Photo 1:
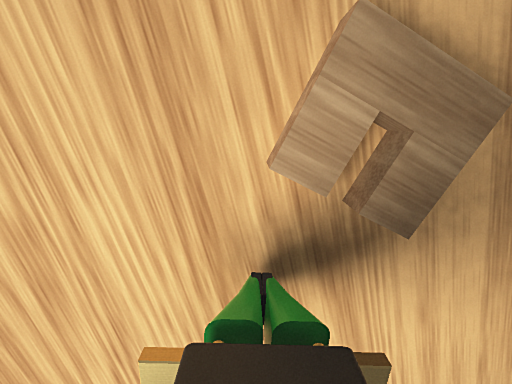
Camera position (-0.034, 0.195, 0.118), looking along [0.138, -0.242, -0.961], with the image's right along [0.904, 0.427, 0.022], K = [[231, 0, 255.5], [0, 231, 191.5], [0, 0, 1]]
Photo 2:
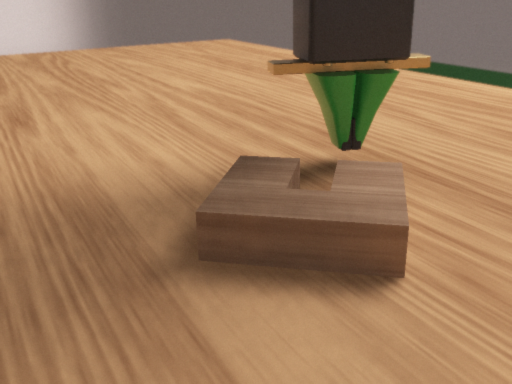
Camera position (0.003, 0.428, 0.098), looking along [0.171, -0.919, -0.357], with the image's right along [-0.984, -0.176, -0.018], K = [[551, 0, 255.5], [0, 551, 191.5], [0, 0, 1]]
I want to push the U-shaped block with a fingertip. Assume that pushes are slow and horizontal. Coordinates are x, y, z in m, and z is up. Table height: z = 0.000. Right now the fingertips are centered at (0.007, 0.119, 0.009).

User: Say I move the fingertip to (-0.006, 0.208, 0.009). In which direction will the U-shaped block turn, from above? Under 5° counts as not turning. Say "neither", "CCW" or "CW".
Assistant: CW

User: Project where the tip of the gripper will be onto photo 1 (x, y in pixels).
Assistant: (319, 125)
